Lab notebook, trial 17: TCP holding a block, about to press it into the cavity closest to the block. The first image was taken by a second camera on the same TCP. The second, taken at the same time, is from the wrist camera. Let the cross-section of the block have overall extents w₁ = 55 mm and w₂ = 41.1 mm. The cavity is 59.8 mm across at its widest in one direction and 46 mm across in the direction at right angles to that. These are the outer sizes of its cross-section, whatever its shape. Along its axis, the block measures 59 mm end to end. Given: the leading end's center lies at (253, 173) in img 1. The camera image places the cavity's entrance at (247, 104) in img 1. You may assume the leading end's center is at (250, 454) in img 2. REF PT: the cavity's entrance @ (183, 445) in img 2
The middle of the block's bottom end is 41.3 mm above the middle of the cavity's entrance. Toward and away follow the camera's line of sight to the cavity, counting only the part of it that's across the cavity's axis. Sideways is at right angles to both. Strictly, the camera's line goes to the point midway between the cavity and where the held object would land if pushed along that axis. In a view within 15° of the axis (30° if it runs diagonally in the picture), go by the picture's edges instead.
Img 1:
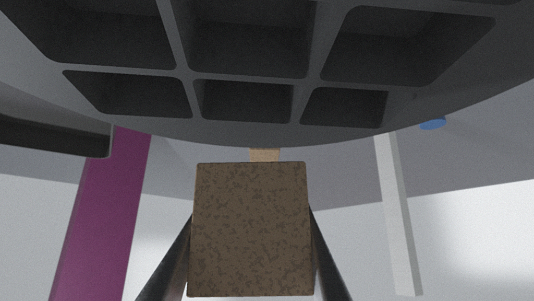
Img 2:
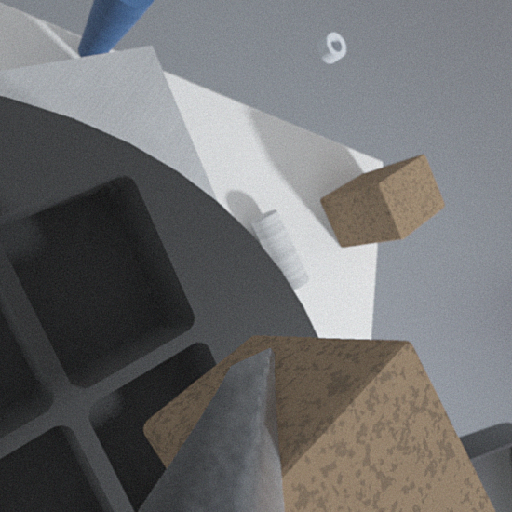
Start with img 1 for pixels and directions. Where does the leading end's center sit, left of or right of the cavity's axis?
right
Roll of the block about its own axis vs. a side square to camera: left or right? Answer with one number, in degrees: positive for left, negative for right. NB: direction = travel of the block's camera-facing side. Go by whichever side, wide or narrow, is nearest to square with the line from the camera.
3
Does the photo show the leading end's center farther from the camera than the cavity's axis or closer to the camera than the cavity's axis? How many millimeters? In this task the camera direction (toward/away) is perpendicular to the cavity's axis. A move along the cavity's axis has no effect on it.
farther, 4.9 mm
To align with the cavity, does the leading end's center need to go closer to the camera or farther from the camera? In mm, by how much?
closer, 4.9 mm
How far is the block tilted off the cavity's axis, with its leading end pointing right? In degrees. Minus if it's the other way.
-2
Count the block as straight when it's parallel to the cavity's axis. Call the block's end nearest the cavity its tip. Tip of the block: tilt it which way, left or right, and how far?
2° to the right
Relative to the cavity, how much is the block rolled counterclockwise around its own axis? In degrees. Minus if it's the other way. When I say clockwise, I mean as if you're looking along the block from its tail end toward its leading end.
6
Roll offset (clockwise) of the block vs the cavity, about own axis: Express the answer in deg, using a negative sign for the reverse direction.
-6
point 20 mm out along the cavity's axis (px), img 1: (246, 134)
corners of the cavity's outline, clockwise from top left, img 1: (190, 77), (305, 85), (290, 124), (202, 119)
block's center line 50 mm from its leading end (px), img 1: (252, 269)
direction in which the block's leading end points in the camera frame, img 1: [-0.02, -0.94, 0.35]
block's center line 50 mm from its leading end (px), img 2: (375, 506)
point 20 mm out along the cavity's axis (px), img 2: (209, 459)
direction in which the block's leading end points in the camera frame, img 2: [-0.58, 0.14, 0.81]
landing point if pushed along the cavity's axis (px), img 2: (190, 425)
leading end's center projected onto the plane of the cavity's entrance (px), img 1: (255, 108)
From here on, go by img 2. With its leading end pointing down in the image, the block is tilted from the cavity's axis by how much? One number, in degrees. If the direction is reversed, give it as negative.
1
